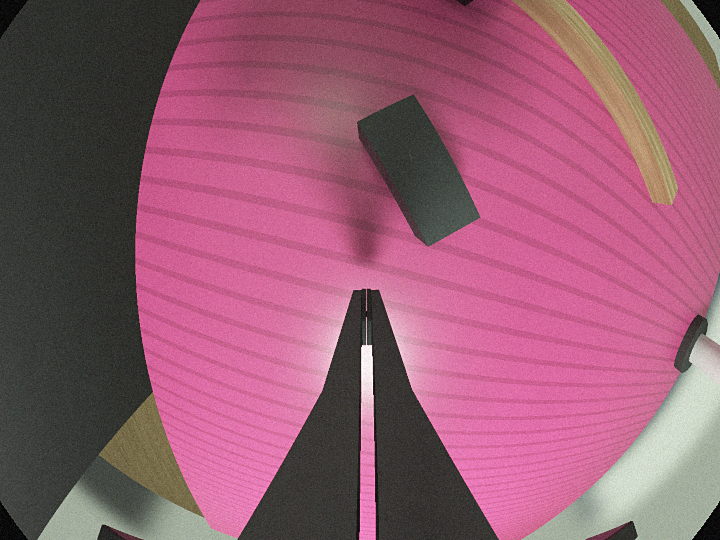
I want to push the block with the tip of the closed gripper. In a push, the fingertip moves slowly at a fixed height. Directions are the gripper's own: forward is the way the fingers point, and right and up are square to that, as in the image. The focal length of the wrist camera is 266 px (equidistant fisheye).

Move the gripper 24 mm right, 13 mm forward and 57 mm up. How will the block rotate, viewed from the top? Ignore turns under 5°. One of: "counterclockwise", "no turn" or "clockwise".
counterclockwise

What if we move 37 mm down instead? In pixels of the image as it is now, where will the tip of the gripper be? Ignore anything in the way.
(366, 355)

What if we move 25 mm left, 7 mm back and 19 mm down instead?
(314, 341)

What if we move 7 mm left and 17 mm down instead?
(352, 328)

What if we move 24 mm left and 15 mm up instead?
(310, 273)
